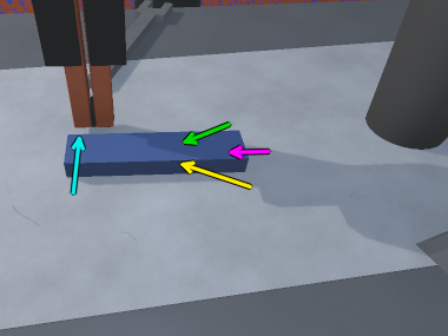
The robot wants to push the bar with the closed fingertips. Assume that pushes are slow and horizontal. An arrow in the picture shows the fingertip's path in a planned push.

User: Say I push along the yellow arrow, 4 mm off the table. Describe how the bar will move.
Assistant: It slides, and turns counterclockwise by about 10° (seen from above).
